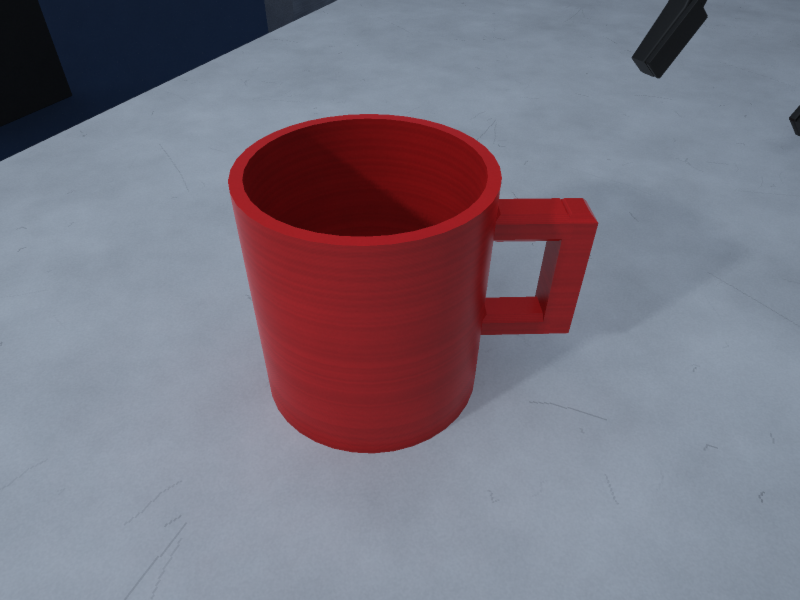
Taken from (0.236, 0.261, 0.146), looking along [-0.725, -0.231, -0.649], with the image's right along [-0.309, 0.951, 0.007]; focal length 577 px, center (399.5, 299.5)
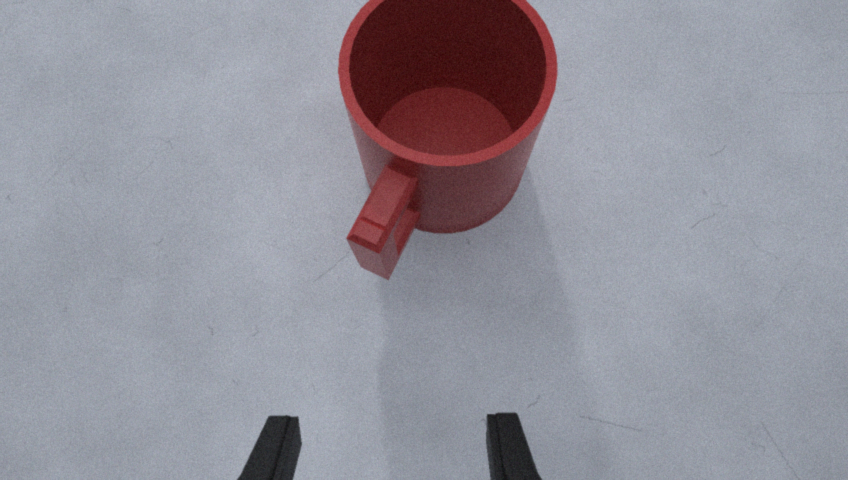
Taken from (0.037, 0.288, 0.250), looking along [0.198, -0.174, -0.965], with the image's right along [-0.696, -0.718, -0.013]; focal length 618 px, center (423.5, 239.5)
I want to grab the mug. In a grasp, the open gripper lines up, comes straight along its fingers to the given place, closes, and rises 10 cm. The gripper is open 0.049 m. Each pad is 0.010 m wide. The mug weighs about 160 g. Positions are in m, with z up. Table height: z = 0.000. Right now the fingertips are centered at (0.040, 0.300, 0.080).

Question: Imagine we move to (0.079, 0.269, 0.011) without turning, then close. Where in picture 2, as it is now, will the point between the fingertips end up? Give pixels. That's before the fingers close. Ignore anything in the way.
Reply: (391, 292)

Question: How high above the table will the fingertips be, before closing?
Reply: 0.011 m

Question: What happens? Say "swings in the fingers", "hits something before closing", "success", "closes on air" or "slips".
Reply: closes on air

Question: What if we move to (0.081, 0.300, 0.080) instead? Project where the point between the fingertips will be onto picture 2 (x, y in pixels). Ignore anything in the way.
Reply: (293, 318)

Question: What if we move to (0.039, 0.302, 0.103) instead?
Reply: (383, 442)
